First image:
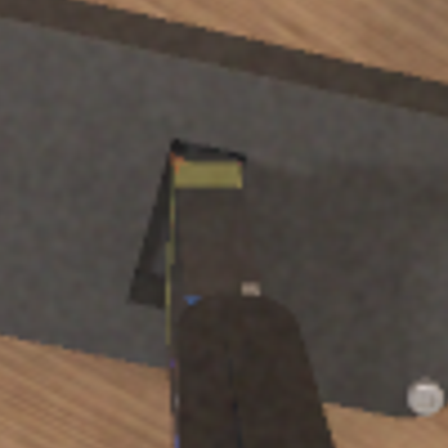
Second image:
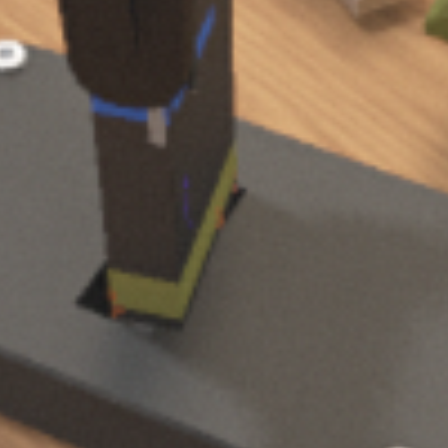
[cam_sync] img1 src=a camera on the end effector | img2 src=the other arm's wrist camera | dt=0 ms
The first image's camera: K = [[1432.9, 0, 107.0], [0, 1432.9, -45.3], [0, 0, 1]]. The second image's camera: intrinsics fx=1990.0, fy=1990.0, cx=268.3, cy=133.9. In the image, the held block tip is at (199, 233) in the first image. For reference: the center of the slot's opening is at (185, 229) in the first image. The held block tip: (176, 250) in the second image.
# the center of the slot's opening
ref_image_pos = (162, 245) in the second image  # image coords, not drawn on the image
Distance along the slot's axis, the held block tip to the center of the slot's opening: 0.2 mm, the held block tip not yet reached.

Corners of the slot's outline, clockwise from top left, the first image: (172, 138), (247, 155), (197, 316), (126, 301)
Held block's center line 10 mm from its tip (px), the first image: (204, 270)
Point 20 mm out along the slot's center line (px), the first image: (193, 306)
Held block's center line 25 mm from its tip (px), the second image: (168, 116)
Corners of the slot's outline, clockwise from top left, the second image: (176, 163), (247, 189), (148, 334), (73, 304)
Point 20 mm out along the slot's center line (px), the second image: (155, 140)
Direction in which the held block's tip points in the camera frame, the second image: [0.01, 0.69, 0.73]
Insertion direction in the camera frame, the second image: [0.01, 0.69, 0.73]
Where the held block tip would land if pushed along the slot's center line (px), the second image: (176, 251)
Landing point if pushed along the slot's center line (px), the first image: (199, 232)
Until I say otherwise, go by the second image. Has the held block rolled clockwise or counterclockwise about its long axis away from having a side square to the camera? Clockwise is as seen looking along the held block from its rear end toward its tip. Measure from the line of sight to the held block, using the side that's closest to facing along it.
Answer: Clockwise
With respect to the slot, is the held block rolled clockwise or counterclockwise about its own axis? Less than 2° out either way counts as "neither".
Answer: Counterclockwise
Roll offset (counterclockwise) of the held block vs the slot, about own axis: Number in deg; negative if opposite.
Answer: +12
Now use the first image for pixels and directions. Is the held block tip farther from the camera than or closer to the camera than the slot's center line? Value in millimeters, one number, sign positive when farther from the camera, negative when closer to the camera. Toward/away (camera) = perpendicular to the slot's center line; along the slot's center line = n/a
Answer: +1
